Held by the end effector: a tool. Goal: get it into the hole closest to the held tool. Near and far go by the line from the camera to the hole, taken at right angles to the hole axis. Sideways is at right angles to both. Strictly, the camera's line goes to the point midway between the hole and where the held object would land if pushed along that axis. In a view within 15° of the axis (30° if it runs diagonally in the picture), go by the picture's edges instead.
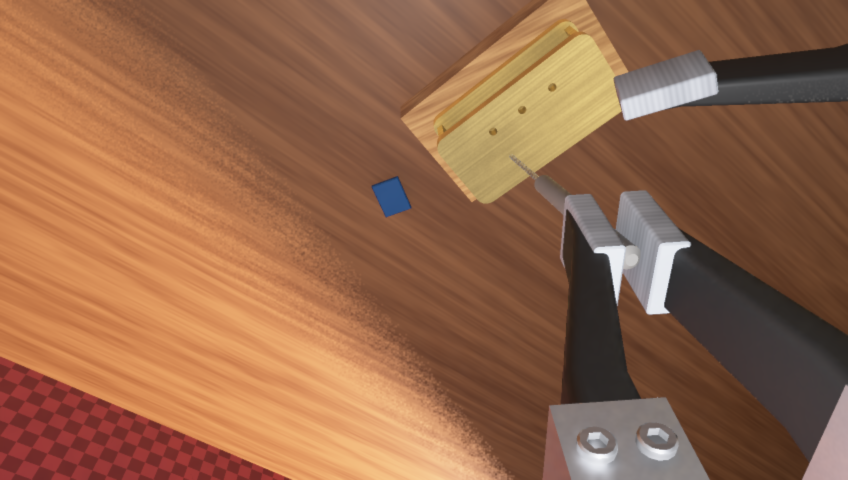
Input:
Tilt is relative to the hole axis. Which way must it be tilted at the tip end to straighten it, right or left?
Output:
right

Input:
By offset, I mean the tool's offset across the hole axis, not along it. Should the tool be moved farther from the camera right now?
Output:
Yes

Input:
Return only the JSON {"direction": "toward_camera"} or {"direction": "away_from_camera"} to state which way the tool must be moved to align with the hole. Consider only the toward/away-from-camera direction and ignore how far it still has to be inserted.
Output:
{"direction": "away_from_camera"}

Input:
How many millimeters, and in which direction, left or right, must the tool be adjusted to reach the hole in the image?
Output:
2.5 mm, left

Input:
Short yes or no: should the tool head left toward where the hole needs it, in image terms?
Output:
Yes

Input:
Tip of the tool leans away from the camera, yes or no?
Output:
Yes

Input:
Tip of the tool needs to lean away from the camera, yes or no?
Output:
No

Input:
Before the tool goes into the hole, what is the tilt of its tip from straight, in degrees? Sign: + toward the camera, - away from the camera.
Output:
-6°
